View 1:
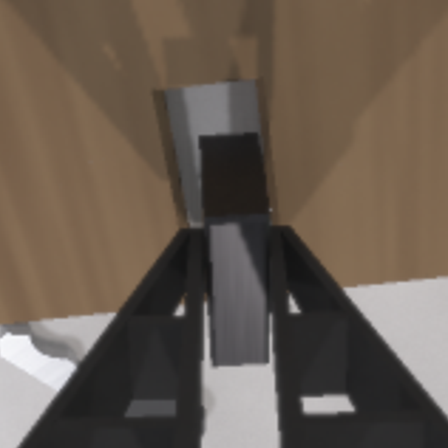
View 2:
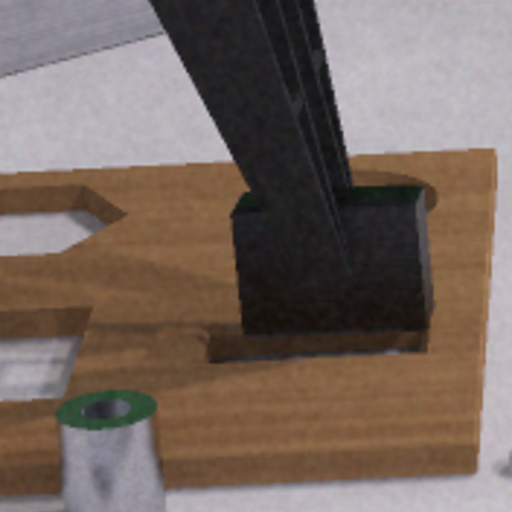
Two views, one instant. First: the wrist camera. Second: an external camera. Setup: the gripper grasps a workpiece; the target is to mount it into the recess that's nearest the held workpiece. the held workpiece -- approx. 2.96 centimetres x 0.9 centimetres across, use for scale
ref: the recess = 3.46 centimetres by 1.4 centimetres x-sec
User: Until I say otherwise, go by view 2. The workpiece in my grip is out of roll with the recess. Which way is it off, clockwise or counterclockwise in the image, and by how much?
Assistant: Clockwise, by 6°.
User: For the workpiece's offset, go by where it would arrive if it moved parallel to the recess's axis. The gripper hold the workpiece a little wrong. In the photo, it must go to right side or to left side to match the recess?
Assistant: Left side
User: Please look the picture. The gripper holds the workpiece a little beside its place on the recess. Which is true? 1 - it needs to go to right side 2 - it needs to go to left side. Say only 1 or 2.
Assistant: 2
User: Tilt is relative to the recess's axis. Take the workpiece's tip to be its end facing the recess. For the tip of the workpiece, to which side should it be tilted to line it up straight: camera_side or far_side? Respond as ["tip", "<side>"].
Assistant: ["tip", "far_side"]
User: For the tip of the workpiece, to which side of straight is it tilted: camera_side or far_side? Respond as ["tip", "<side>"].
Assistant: ["tip", "camera_side"]
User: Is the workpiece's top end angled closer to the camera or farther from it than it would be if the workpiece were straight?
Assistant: It's angled farther from the camera.
